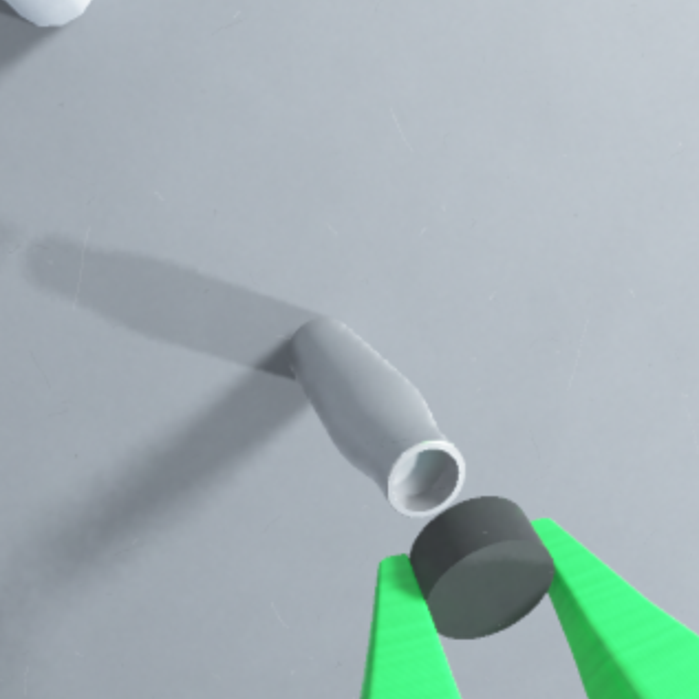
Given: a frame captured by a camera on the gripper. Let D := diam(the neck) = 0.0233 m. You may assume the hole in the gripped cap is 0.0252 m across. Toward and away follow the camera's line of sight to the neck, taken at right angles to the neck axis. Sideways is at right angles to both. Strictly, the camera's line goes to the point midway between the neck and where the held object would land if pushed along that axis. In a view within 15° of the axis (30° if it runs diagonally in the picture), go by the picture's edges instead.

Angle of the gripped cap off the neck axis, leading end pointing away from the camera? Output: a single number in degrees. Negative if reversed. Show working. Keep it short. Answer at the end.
If it were straight, the gripped cap would be seen about 42° from end-on
It's seen about 46° from end-on
Its tail end leans 46 - 42 = 4° away from the camera, so its leading end points toward the camera
So: -4
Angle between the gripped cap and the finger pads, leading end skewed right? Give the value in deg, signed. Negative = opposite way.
5
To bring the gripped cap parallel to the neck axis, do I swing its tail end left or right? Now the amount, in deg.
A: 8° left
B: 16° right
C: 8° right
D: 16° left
C
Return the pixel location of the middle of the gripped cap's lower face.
(469, 546)
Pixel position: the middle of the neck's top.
(426, 481)
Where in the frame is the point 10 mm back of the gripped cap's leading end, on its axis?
(483, 575)
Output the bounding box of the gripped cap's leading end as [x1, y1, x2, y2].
[408, 495, 527, 592]
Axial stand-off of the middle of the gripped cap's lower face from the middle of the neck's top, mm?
33.5 mm
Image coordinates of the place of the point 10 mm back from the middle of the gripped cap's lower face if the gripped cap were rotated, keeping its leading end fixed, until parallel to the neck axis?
(487, 570)
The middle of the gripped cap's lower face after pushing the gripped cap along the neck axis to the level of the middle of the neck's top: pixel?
(420, 483)
